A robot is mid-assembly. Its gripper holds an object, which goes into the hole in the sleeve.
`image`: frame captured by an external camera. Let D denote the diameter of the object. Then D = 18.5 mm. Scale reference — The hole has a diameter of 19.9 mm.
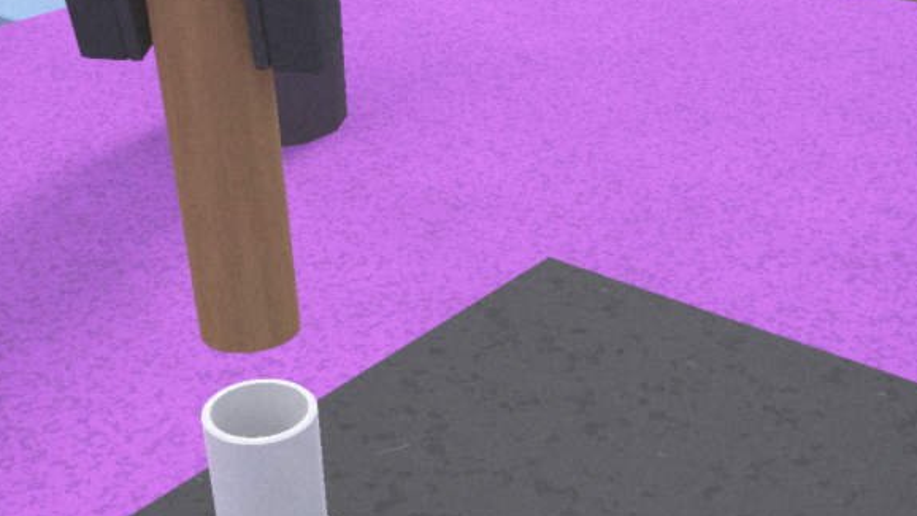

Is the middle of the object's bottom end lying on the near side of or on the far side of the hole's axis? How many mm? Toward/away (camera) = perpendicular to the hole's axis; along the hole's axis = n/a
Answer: 8.3 mm to the near side

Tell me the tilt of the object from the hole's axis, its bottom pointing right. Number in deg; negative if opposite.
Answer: 0.8

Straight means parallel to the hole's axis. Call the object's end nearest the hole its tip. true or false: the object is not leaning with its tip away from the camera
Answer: true
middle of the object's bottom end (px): (250, 329)
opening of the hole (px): (259, 409)
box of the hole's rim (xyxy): [209, 382, 308, 438]
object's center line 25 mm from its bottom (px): (233, 201)
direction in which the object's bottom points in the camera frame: [0.05, 0.85, 0.53]
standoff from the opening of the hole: 23.3 mm
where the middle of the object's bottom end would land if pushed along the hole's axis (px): (263, 432)
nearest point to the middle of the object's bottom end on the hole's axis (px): (246, 307)
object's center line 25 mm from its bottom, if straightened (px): (235, 203)
